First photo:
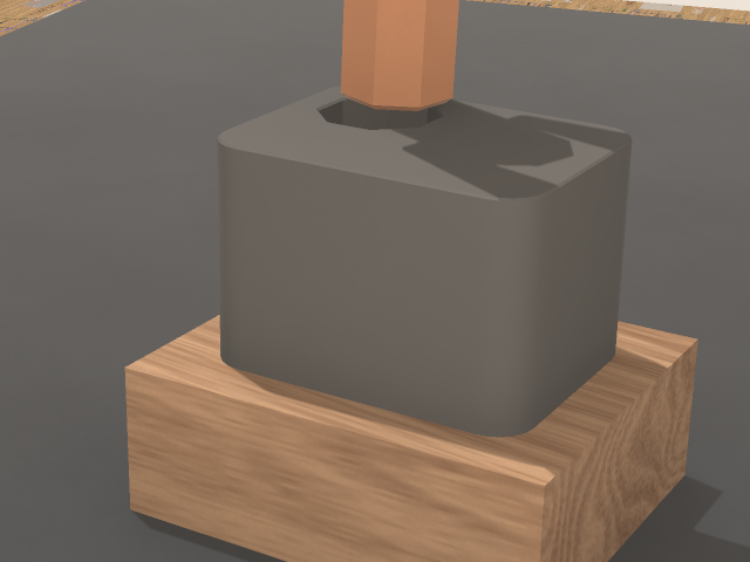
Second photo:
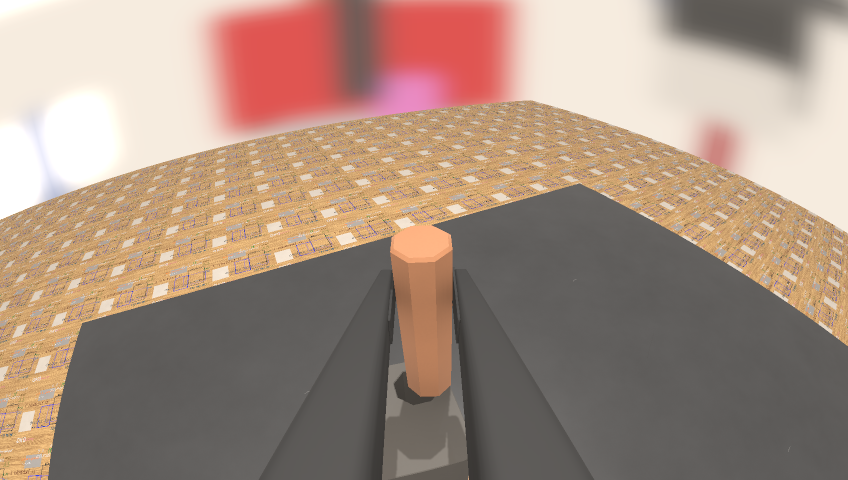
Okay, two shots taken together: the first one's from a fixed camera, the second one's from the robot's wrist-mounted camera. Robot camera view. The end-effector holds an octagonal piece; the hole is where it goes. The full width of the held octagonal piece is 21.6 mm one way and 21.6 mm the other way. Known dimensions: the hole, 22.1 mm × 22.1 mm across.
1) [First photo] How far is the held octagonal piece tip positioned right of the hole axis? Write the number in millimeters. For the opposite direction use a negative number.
3

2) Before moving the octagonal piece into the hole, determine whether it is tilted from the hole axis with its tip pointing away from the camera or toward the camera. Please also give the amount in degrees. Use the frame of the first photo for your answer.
Away, 4°

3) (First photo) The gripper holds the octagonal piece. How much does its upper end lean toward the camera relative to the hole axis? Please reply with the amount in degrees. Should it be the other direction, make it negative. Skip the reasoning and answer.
4

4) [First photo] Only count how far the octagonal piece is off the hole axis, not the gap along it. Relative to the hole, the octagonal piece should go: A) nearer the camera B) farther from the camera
A
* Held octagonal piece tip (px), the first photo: (396,93)
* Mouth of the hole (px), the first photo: (379,112)
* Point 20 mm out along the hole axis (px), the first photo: (381,9)
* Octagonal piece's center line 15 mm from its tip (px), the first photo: (400,19)
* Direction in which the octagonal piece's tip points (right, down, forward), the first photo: [-0.04, 0.90, 0.43]
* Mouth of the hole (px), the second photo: (416,385)
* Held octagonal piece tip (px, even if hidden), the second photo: (429,380)
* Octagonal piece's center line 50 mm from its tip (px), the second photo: (425,315)
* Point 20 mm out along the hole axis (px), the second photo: (415,361)
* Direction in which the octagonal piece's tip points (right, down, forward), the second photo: [0.05, 0.83, 0.55]
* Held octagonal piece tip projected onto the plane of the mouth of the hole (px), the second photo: (429,382)
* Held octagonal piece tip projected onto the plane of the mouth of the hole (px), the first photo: (396,103)

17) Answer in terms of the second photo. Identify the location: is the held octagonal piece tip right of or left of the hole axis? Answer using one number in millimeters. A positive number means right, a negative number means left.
7

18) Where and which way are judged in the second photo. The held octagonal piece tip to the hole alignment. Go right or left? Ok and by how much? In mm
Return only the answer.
Left, 7 mm
